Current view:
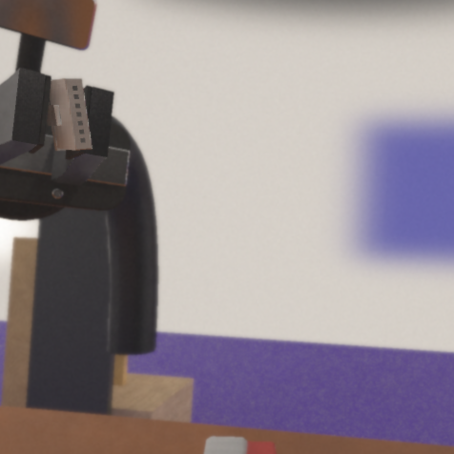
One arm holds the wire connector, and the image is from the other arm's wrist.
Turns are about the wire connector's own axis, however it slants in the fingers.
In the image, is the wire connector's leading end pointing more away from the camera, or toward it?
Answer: Toward
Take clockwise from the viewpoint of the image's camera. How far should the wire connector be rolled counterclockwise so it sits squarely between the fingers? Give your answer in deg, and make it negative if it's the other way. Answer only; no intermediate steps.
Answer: -15.6
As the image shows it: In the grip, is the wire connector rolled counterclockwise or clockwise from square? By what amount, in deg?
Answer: Counterclockwise, 15.6°
